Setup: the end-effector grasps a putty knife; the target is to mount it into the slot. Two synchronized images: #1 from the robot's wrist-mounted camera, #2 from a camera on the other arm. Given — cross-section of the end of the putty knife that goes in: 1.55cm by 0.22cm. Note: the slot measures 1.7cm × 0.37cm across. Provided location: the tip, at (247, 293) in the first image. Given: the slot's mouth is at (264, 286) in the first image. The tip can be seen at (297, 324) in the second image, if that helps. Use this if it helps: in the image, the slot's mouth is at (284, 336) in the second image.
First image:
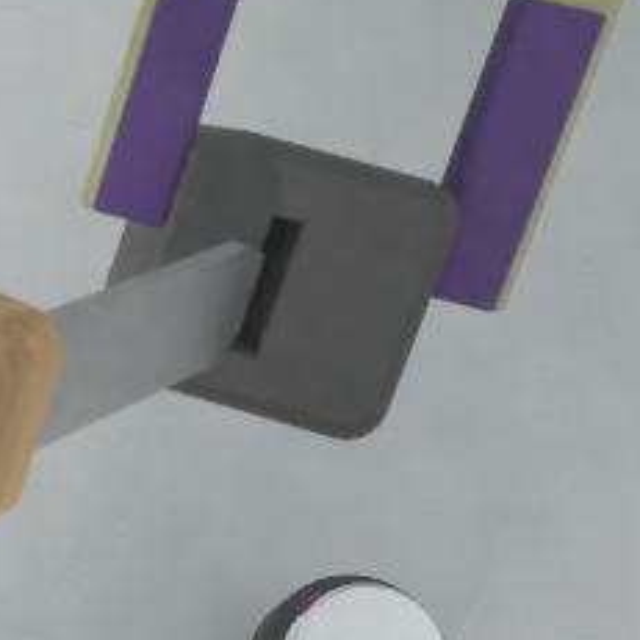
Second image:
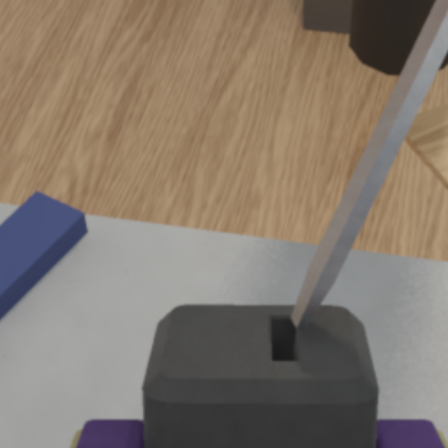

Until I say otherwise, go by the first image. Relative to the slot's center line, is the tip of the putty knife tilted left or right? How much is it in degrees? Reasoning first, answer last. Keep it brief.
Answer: Tip at (247, 293)
50 mm back along its center line: (59, 374)
If it were straight, that would be at (302, 339)
The difference has a component of 235.4 px left
At about 10.21 px/mm, that's 235.4 / 10.21 = 23.1 mm
Its back end leans asin(23.1 / 50) = 28° that way, so its tip points right
Answer: Right, 28°
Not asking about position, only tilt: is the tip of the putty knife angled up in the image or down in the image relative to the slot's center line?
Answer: Up
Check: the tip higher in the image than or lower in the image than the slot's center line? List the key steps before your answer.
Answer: Tip at (247, 293), slot at (264, 286)
Gap along the axis ≈ 1.4 mm
Pushed straight in, it lands at (246, 292)
Its miss has a component of 6.2 px down in the image
Scale that way ≈ 8.15 px/mm
Offset = 6.2 / 8.15 = 0.8 mm
Answer: Lower
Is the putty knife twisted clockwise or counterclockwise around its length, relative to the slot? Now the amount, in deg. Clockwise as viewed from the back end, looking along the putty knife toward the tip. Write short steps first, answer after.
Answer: Across its tip, its midline runs from (234, 332) to (260, 253)
Matched to the slot, that would run from (234, 332) to (260, 253)
So it's rolled about 0°
Answer: 0°
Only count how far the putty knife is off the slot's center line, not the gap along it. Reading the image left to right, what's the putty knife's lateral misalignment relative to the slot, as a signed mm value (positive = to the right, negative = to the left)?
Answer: -2.1 mm
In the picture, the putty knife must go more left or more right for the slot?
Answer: More right
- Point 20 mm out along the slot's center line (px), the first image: (285, 302)
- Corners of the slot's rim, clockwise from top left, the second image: (270, 315), (295, 315), (298, 359), (271, 359)
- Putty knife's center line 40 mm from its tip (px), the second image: (424, 59)
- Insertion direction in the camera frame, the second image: [0.00, 0.90, 0.44]
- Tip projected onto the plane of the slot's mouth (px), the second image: (296, 333)
